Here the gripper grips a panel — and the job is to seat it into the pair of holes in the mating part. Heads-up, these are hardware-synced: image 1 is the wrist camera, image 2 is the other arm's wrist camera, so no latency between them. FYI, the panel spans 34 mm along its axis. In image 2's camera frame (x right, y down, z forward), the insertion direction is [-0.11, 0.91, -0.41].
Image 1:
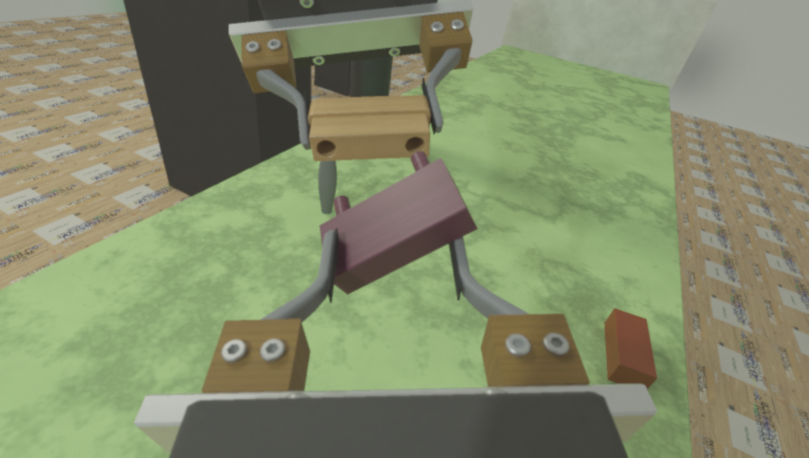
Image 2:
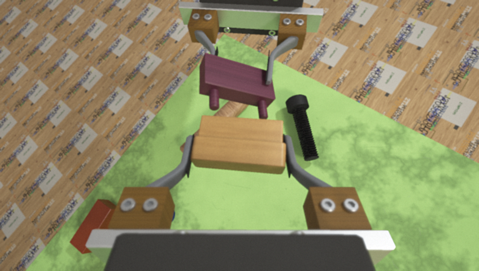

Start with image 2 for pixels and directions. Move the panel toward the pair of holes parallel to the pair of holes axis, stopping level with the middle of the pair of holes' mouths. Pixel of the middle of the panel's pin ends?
[238, 127]

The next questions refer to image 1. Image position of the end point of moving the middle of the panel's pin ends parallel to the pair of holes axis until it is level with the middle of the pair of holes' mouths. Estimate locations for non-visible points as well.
[377, 163]

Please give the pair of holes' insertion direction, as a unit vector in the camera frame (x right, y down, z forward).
[-0.06, -0.70, 0.71]

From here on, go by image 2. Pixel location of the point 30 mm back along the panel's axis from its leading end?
[236, 72]

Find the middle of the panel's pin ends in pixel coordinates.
[240, 113]

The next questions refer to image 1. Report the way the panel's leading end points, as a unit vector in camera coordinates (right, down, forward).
[-0.23, -0.72, 0.65]

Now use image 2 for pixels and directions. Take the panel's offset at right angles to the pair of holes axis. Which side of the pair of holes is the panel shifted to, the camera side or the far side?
The far side, 7.0 mm.

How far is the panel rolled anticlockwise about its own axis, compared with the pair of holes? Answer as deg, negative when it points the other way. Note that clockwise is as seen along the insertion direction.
27.2

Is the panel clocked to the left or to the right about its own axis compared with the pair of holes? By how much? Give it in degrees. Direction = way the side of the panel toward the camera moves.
right, 27.2°

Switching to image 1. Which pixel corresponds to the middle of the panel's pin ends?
[378, 178]

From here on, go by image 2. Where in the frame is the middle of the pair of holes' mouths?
[242, 122]

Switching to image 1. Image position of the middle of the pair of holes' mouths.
[370, 147]

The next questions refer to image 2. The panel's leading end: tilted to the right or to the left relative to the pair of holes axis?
right

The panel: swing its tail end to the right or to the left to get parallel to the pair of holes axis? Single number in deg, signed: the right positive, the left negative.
9.4

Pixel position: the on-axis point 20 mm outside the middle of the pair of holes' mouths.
[245, 89]

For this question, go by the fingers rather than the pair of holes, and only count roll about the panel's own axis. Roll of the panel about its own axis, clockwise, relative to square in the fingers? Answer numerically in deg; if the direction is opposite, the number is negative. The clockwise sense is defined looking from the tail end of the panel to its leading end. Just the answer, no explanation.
-26.7

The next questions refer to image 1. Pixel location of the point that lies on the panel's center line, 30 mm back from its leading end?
[399, 245]

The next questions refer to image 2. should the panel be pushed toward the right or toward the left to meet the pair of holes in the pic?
toward the right

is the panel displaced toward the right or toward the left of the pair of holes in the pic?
toward the left

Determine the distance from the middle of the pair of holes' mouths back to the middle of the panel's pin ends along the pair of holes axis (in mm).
8.9 mm

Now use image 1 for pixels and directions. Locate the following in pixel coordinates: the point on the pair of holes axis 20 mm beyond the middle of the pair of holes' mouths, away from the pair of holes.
[371, 183]
